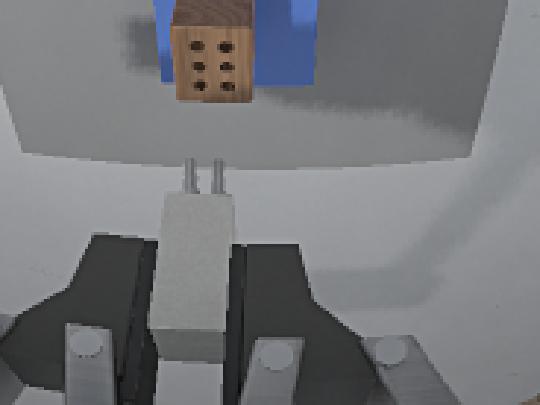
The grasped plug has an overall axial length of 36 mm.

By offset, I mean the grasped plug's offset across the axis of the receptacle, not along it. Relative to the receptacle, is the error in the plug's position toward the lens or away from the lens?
Away from the lens
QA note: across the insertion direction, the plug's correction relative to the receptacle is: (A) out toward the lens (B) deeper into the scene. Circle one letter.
A
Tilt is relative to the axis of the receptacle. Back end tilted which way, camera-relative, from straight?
Away from the camera.
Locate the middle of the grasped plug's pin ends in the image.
(206, 177)
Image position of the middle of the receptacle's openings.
(212, 68)
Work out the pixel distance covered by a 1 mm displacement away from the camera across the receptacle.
3.8
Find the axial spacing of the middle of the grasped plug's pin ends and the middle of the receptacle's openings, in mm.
12.1
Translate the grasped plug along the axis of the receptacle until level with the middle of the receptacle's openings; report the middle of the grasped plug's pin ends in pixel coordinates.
(210, 130)
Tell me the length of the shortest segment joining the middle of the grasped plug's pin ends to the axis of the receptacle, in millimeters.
18.0
